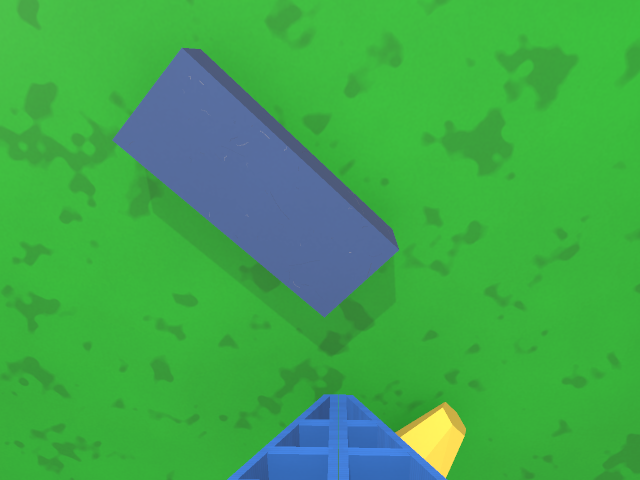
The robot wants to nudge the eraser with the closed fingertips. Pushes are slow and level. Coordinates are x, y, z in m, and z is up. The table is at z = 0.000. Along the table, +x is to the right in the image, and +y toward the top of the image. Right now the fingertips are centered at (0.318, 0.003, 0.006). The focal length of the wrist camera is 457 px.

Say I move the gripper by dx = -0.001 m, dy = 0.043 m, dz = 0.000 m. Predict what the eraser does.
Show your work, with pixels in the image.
The push goes from (338, 412) to (338, 268).
In the image, it goes mostly up.
The center of mass is at (265, 188).
The push's line passes right of the center of mass.
Pushing up, right of the center of mass, turns it counterclockwise.
Answer: It slides, and turns counterclockwise by about 10° (seen from above).
